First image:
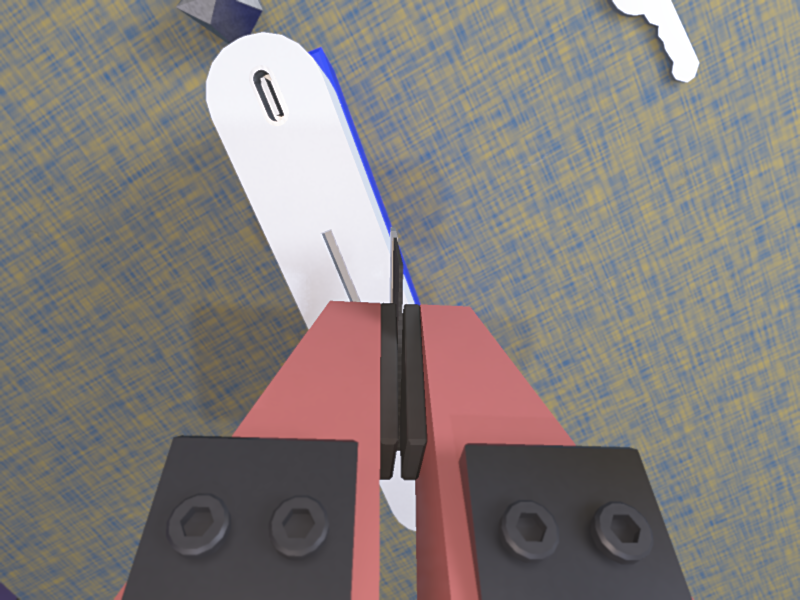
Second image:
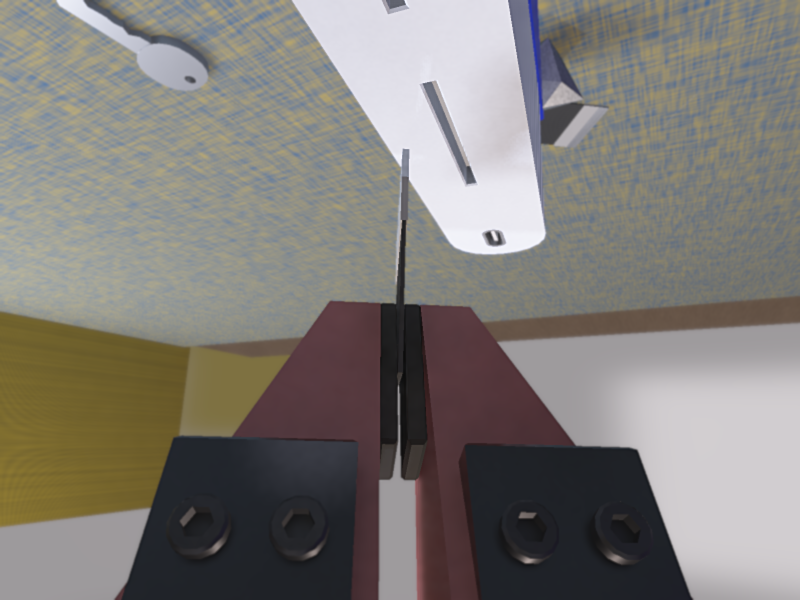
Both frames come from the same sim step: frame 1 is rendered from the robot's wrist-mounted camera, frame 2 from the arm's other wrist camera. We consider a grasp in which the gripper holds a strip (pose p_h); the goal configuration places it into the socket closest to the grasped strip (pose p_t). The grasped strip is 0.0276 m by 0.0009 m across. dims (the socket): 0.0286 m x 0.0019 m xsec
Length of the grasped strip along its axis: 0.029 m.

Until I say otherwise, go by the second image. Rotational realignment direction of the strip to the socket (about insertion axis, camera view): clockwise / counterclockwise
counterclockwise
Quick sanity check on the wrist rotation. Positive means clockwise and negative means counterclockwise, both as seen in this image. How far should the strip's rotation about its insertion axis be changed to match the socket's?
-21°
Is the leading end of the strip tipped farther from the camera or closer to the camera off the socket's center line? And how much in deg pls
0 degrees
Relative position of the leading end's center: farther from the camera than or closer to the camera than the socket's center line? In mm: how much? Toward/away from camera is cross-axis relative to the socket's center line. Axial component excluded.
1.5 mm farther
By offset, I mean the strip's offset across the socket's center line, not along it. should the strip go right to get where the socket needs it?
yes
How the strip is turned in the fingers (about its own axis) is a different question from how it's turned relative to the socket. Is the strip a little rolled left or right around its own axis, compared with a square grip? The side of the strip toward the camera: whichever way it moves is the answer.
Left
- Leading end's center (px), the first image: [391, 299]
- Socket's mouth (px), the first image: [352, 296]
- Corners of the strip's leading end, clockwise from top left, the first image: [390, 228], [395, 228], [393, 363], [388, 363]
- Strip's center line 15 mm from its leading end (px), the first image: [395, 327]
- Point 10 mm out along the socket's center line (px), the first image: [350, 312]
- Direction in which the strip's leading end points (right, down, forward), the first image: [-0.04, -0.33, 0.94]
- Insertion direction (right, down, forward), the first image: [-0.04, -0.33, 0.94]
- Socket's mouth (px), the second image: [454, 142]
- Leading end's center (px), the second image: [402, 197]
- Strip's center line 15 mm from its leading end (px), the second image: [399, 289]
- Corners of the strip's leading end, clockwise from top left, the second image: [402, 149], [409, 150], [402, 231], [397, 231]
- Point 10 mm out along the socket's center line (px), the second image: [454, 201]
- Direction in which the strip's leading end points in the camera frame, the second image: [0.03, -0.97, 0.24]
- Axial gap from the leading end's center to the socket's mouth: 8.7 mm
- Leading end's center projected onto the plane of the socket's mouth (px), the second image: [403, 148]
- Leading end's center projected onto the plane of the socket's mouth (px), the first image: [390, 286]
